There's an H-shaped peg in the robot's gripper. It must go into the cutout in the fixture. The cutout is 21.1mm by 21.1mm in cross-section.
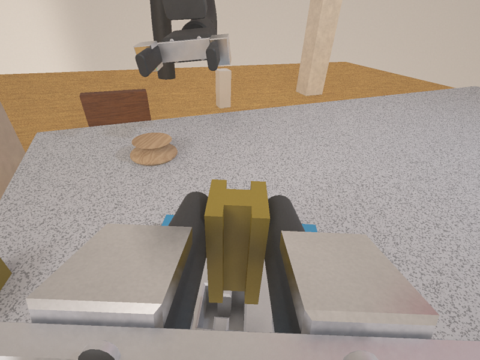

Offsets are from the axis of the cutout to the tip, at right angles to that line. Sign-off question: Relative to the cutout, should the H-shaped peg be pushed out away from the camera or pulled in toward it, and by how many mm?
Out away from the camera, 2.5 mm

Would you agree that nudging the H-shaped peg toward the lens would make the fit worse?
Yes

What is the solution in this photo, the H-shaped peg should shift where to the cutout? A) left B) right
A

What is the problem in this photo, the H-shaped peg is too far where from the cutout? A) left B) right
B

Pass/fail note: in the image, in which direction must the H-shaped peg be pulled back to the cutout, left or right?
Left
